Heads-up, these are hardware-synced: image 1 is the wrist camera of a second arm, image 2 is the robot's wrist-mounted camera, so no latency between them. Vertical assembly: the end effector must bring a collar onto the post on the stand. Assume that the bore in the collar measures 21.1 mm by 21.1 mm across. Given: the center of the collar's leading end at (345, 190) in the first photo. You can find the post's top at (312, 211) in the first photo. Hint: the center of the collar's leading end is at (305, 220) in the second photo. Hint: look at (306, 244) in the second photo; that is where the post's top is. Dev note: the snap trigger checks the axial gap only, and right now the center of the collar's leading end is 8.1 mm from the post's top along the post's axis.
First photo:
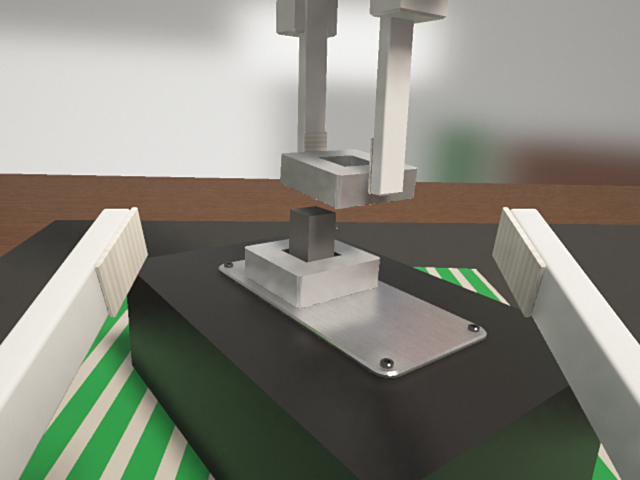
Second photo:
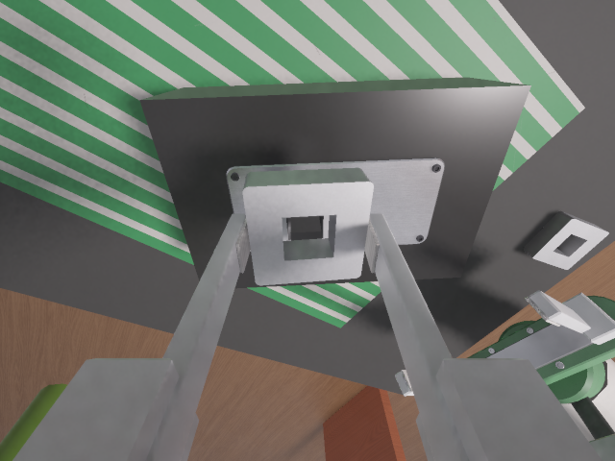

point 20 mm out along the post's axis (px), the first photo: (314, 168)
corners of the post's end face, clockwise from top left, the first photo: (290, 209), (316, 206), (336, 212), (309, 216)
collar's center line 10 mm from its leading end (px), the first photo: (347, 170)
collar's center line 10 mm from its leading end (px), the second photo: (308, 232)
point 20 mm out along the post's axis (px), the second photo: (308, 270)
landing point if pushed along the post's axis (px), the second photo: (305, 211)
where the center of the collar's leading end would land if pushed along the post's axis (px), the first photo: (344, 206)
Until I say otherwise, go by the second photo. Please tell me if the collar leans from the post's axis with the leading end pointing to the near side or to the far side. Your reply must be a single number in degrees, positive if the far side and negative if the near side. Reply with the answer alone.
-1
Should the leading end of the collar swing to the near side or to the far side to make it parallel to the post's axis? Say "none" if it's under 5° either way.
none
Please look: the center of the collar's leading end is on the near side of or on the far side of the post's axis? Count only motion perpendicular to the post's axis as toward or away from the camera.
near side
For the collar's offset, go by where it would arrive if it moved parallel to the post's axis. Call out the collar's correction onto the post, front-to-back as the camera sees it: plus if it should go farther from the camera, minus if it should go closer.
+19.3 mm
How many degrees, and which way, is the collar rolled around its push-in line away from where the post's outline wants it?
2° clockwise.
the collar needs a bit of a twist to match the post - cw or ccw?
ccw
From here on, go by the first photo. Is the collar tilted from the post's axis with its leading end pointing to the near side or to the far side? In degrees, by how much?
far side, 4°
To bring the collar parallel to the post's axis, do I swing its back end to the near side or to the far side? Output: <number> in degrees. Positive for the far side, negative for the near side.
4
